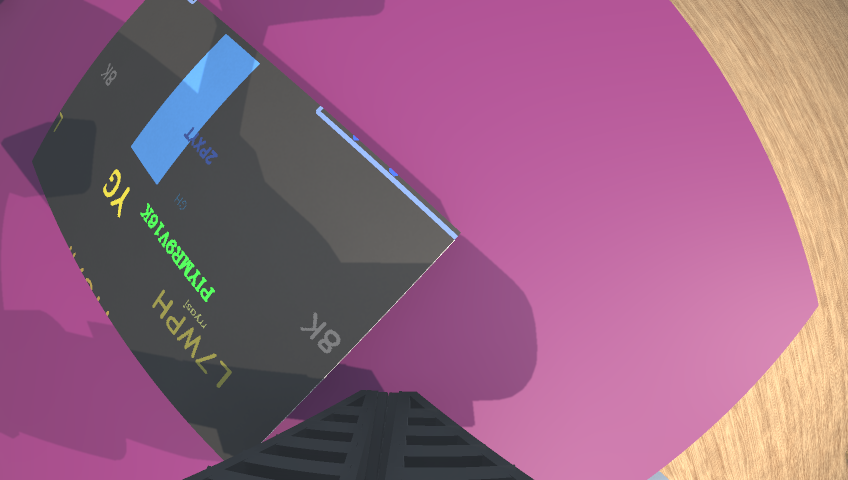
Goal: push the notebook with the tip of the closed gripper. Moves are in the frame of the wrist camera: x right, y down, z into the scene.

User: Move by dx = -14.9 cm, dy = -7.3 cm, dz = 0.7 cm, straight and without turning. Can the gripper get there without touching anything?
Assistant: No.
